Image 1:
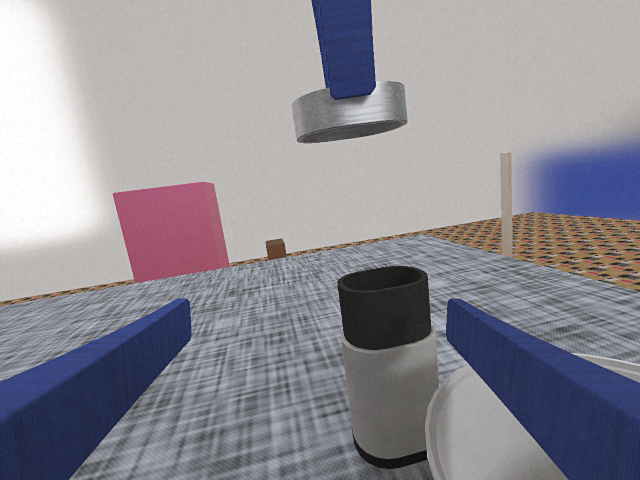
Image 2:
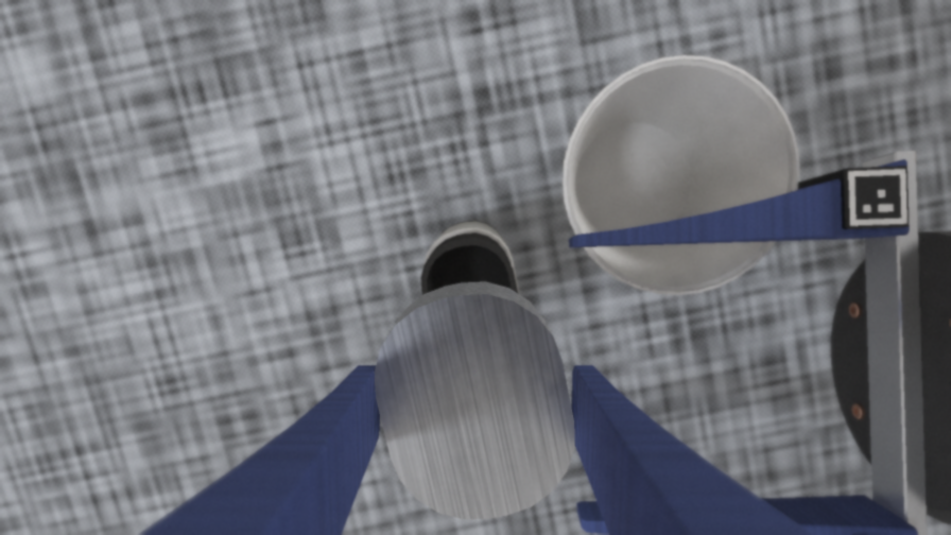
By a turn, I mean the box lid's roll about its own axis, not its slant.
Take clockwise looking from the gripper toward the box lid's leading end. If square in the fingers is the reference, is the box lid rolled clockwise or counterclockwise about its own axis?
Counterclockwise
